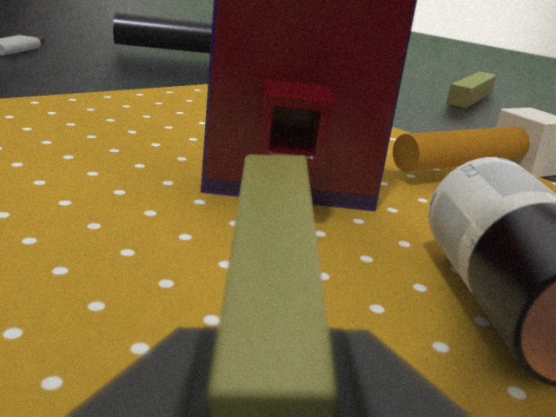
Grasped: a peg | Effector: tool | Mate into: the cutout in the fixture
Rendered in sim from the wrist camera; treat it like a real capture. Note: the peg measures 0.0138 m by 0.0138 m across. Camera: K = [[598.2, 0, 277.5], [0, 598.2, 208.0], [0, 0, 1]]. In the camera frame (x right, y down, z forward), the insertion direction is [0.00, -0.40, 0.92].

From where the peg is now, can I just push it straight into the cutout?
Not yet. Twist the peg 6° clockwise, as seen from its rear end. Shift the peg 5.4 mm right. Then push it straight in.

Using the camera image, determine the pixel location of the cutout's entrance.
(294, 132)

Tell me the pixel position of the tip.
(275, 183)

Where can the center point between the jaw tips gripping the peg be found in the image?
(272, 365)

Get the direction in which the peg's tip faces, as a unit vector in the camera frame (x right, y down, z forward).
[0.00, -0.40, 0.92]

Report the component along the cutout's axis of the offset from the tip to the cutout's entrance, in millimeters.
41.2 mm

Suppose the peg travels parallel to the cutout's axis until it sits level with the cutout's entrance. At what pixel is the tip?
(276, 132)

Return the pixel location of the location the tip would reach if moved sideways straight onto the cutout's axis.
(299, 183)
